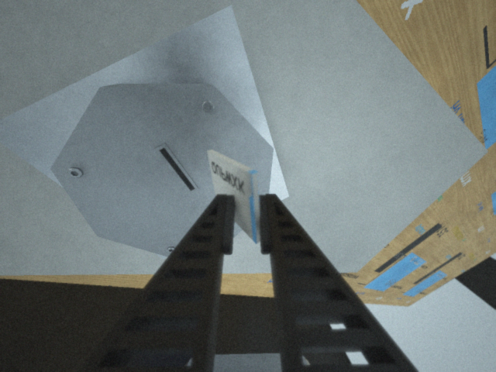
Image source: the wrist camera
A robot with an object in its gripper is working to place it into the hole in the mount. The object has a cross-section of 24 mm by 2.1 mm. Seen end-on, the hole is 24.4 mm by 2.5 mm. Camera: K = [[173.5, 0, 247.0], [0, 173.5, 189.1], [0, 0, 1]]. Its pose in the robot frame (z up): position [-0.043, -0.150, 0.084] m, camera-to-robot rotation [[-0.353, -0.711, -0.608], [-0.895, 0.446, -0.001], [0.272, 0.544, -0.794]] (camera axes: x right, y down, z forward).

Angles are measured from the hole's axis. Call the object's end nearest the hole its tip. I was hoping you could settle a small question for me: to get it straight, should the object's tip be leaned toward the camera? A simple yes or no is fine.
Yes
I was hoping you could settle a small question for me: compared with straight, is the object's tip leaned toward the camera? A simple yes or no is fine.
No
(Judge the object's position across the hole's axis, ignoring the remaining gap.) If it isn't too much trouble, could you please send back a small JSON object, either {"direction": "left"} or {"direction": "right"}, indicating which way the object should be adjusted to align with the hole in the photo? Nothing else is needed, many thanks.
{"direction": "left"}
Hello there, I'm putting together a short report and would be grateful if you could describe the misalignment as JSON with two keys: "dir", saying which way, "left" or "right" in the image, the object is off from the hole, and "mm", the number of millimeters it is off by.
{"dir": "right", "mm": 15.0}
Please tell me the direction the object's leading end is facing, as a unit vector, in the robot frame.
[-0.03, 0.31, -0.95]
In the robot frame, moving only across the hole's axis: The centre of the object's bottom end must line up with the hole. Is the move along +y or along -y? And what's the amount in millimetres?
+y, 14.6 mm
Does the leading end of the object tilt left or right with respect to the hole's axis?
Left
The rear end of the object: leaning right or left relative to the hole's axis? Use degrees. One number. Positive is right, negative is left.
+15
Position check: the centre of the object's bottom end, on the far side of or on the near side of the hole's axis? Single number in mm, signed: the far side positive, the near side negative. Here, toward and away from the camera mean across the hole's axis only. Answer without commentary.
-2.6
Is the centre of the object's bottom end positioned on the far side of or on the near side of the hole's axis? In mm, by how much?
Near side, 2.6 mm
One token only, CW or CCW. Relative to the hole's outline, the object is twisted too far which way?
CW
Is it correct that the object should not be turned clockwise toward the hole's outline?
Yes
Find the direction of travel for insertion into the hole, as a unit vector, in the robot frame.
[0.00, 0.00, -1.00]
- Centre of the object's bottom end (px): (214, 177)
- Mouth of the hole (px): (178, 171)
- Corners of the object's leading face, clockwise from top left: (206, 150), (211, 149), (220, 200), (216, 202)
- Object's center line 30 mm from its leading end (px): (253, 208)
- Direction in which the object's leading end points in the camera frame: [-0.53, -0.36, 0.77]
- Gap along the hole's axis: 12.4 mm
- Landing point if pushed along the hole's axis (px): (211, 165)
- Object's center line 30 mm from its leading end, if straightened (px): (226, 228)
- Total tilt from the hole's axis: 18°
